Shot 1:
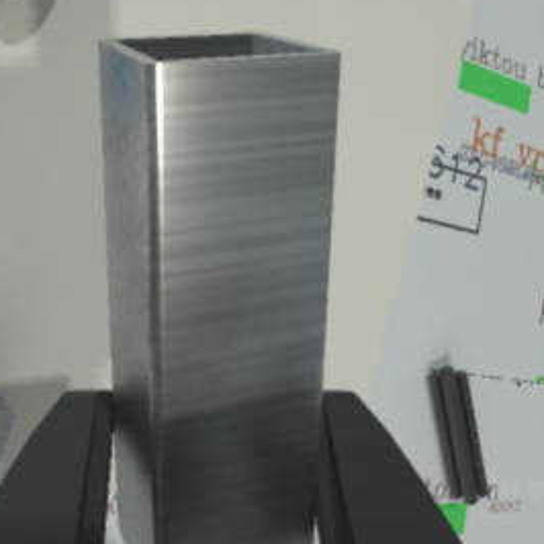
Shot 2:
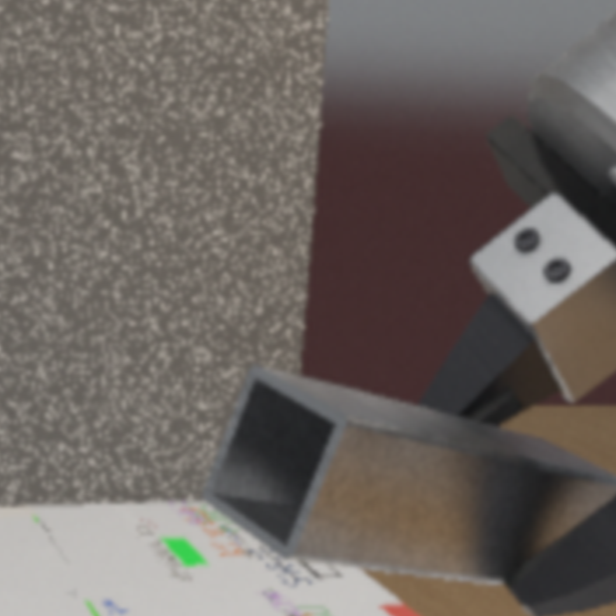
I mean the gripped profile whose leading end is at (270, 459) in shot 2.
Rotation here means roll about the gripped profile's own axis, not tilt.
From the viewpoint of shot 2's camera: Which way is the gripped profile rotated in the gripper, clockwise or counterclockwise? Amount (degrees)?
19° counterclockwise
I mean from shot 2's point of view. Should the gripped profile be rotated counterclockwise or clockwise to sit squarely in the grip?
Clockwise
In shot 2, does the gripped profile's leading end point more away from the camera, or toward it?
Toward
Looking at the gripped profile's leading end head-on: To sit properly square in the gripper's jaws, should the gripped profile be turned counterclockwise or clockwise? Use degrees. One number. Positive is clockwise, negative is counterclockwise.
19
